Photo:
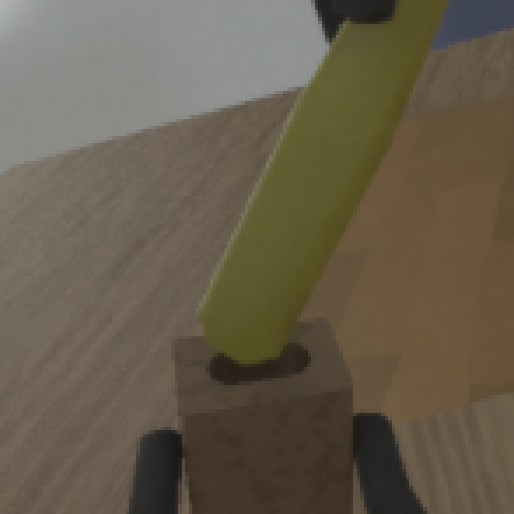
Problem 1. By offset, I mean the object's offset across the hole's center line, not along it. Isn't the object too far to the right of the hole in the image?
No
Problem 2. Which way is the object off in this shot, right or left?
It's off to the left.
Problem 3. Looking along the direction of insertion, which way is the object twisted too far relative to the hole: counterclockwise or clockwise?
clockwise
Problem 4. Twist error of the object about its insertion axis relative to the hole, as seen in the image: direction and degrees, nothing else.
clockwise 31.1°
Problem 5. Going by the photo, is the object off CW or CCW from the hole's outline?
It's off 31.1° CW.
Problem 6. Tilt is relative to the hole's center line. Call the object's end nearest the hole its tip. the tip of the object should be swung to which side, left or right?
right
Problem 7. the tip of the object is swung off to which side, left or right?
left
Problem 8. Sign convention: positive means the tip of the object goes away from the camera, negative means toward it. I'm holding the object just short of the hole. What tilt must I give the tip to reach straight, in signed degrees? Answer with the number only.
4.6
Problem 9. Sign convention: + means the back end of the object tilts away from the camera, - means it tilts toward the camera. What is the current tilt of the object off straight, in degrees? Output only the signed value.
+4.6
